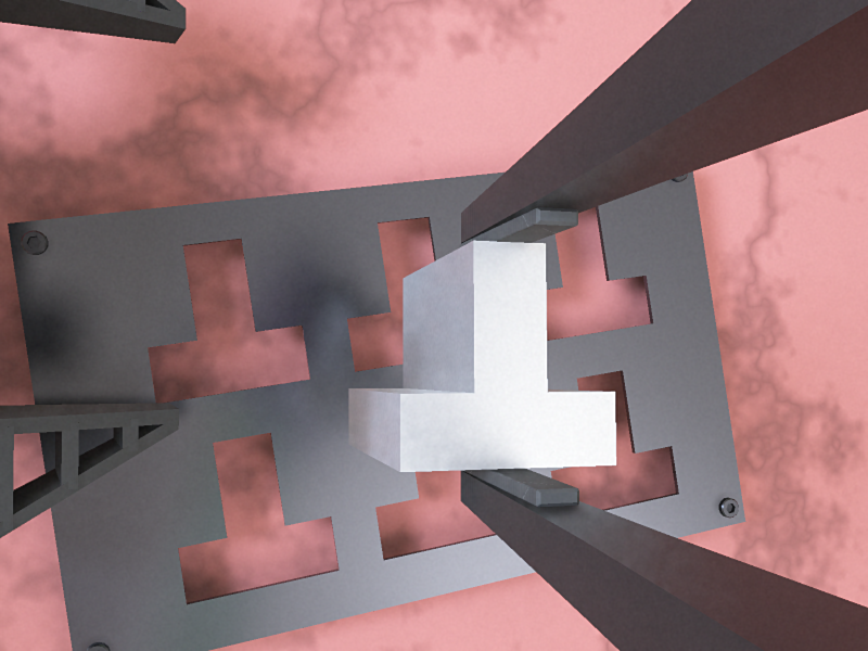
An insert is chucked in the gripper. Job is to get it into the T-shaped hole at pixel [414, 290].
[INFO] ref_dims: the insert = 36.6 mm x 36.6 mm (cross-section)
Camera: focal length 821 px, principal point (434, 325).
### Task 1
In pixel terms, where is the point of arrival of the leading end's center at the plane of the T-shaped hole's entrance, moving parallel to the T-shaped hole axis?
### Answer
(394, 359)
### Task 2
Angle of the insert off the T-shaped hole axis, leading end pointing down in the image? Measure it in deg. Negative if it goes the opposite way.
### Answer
1
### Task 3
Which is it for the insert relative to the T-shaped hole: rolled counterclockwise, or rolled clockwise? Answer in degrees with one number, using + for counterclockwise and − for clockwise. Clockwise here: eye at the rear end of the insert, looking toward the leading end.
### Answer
-9
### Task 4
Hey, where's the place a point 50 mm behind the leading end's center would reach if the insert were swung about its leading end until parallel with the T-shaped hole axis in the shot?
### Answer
(505, 361)
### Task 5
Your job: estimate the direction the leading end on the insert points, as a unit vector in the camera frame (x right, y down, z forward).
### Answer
[-0.25, 0.06, 0.97]
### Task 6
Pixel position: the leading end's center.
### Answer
(430, 360)
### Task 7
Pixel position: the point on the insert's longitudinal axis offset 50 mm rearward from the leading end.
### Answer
(504, 354)
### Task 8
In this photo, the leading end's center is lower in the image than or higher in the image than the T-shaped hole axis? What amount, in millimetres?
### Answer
Lower, 19 mm
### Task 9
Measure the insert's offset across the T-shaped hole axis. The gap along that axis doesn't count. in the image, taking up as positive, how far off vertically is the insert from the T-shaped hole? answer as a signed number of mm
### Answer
-19 mm
